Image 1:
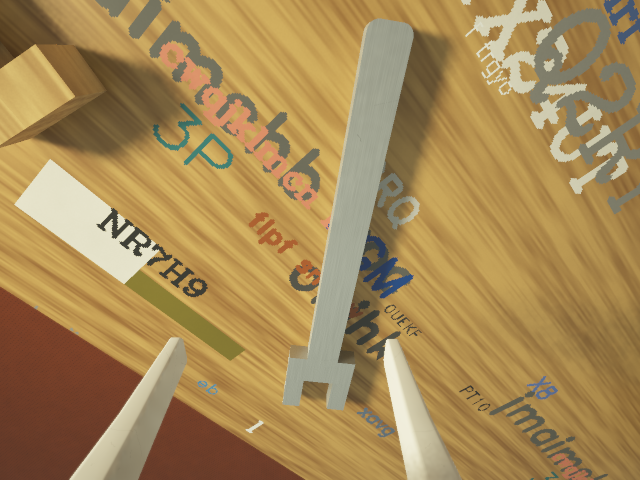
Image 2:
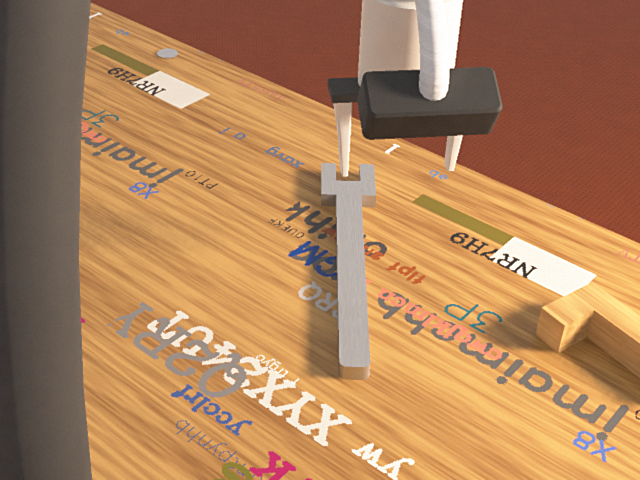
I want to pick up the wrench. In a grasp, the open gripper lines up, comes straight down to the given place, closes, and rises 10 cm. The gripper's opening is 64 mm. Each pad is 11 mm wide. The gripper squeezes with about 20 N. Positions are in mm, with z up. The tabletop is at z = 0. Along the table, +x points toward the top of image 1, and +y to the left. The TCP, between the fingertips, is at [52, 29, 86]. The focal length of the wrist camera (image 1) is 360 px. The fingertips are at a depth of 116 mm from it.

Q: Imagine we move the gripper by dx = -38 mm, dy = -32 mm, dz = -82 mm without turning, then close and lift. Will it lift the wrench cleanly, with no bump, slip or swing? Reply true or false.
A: true

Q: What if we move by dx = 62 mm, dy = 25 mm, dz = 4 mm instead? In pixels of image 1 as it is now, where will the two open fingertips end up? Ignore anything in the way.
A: [21, 162] and [300, 165]

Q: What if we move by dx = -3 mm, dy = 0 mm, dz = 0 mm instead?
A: [186, 356] and [383, 357]

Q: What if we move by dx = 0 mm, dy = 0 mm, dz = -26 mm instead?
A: [208, 299] and [374, 300]

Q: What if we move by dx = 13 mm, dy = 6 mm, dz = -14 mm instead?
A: [173, 289] and [362, 290]

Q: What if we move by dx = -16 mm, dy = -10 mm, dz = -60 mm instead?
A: [251, 283] and [382, 284]

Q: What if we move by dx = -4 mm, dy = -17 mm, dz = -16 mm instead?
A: [248, 325] and [423, 326]

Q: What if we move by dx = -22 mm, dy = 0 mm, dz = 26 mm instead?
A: [168, 472] and [393, 473]
